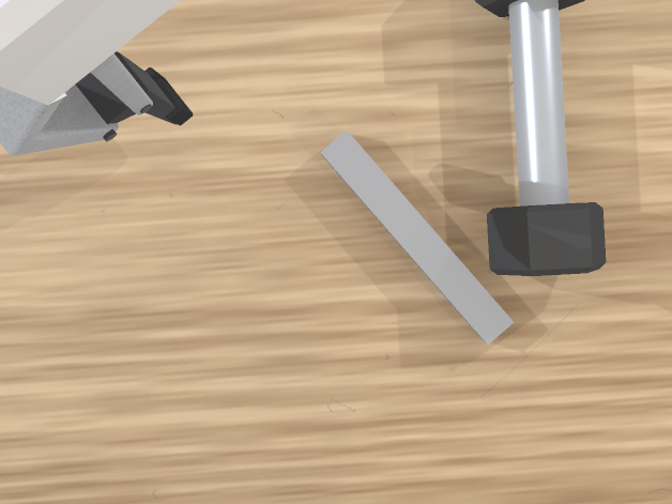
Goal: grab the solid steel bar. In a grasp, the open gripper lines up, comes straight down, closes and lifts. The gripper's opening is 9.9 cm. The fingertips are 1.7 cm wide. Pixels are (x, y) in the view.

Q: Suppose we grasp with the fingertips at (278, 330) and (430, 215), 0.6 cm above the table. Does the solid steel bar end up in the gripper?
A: Yes.
